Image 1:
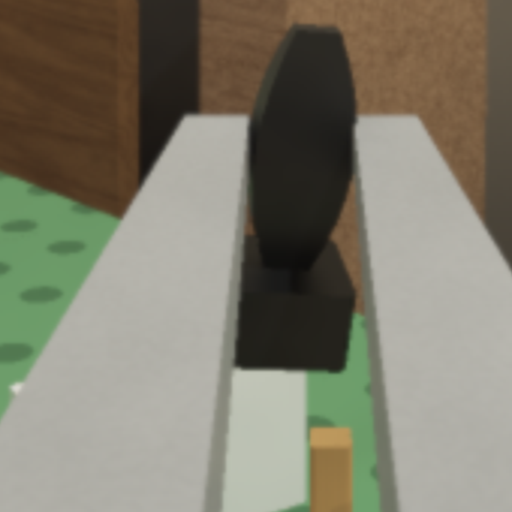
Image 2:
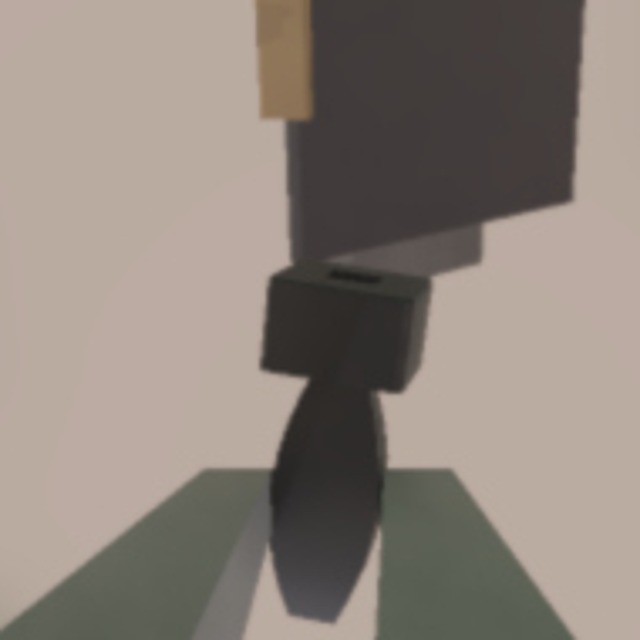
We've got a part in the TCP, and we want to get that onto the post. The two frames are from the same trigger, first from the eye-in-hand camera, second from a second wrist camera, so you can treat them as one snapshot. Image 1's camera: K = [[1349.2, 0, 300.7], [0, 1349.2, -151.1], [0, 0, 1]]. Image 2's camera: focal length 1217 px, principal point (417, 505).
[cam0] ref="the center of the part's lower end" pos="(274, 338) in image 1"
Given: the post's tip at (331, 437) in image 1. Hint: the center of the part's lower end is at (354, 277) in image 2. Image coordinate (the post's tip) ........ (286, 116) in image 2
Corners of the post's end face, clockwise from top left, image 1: (310, 427), (350, 427), (352, 447), (310, 447)
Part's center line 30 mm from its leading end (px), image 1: (307, 101)
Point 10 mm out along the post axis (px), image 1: (331, 359)
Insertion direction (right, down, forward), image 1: [0.00, 1.00, 0.06]
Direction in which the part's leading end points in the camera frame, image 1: [-0.13, 0.98, 0.14]
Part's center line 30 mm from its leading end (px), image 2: (322, 543)
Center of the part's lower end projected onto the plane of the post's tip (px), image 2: (352, 125)
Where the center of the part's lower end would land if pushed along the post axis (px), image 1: (274, 461)
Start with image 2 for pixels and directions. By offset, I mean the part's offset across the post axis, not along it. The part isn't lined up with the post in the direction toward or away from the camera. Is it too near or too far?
Too near
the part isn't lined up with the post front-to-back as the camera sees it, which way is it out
forward, toward the camera
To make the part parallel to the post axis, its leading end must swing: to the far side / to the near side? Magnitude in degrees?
Near side, 5°
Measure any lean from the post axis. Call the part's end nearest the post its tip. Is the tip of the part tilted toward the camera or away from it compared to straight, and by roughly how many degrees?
Away from the camera, 5°
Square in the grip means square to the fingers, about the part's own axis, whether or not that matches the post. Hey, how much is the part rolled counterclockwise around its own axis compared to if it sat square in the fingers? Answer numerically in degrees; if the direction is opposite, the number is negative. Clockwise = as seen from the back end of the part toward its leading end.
9
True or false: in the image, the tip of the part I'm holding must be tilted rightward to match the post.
False
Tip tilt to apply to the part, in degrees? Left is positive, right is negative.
+8°
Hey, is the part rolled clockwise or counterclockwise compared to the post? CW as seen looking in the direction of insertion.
Counterclockwise
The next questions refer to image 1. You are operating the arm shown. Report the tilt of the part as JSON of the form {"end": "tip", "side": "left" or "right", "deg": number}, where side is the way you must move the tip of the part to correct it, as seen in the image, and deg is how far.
{"end": "tip", "side": "right", "deg": 7}
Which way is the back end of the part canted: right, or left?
It's canted right.
